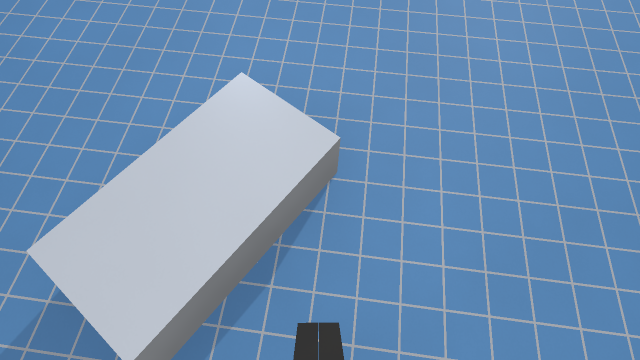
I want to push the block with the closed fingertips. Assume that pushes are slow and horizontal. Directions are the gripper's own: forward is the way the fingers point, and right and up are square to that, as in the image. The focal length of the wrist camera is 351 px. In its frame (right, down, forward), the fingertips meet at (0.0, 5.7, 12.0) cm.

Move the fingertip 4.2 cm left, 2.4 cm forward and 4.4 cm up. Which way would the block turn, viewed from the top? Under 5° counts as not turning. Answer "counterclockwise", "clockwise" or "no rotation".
no rotation

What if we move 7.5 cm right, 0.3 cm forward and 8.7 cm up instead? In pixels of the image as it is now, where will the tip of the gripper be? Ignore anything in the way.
(532, 88)

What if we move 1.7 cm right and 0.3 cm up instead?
(368, 335)
